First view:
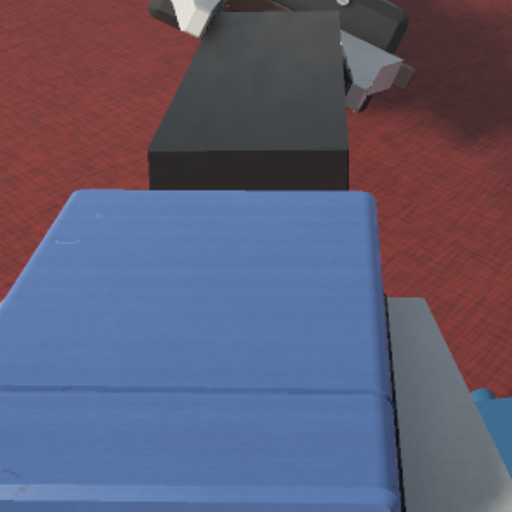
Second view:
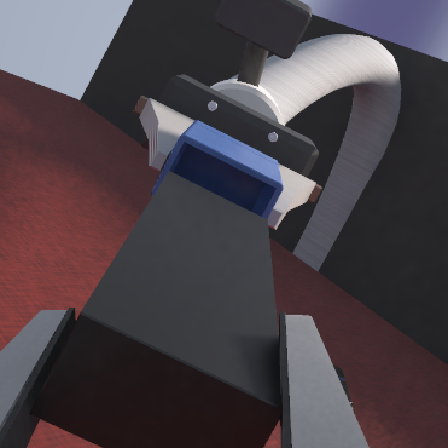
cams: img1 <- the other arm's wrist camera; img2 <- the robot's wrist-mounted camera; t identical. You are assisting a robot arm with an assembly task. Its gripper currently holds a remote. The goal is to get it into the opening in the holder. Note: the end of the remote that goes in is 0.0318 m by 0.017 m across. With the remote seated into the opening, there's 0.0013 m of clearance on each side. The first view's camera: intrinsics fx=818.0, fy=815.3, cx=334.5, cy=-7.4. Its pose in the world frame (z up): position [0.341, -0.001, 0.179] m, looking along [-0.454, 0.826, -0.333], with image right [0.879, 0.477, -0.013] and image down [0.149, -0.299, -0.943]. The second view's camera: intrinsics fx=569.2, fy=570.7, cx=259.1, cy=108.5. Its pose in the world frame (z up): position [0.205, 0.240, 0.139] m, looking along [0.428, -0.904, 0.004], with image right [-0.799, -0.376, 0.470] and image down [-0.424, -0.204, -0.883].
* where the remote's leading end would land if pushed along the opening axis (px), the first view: x=228, y=294
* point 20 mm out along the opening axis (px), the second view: x=212, y=206
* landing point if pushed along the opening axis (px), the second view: x=212, y=199
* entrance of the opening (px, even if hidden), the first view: x=225, y=271
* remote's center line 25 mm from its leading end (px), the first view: x=261, y=135

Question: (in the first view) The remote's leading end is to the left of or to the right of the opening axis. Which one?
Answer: right

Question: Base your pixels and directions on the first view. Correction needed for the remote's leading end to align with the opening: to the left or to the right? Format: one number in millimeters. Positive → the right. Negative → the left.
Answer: -1
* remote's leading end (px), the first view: x=249, y=198

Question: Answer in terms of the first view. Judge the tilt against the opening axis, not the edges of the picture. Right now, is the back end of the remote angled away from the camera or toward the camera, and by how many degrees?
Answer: Away from the camera, 1.8 degrees

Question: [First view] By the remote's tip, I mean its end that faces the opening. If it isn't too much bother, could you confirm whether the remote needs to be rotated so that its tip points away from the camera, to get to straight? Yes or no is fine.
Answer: Yes
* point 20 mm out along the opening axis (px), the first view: x=243, y=195
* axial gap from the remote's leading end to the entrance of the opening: 25 mm

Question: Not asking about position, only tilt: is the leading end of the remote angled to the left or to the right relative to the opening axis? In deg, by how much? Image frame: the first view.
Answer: 0.9 deg right
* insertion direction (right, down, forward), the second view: [-0.01, -0.09, 1.00]
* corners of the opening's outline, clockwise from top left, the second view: x=184, y=141, x=276, y=188, x=249, y=239, x=157, y=193

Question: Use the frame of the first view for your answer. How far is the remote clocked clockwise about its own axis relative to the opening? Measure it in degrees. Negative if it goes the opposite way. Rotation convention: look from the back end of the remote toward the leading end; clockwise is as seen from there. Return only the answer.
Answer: +0.1

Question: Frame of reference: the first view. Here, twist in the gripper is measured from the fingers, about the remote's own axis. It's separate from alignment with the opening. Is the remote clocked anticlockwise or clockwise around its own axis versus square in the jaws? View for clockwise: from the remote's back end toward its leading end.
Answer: clockwise
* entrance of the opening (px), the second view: x=217, y=190

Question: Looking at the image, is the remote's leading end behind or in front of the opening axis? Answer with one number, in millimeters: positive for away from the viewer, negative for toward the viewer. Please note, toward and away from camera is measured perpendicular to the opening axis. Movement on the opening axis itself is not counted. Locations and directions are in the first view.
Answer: +3

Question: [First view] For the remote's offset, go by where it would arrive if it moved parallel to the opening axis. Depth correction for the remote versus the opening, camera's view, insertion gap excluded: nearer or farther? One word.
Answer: nearer
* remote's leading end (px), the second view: x=205, y=220

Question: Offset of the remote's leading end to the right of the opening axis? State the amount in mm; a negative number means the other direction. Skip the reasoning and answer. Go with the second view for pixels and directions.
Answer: -2
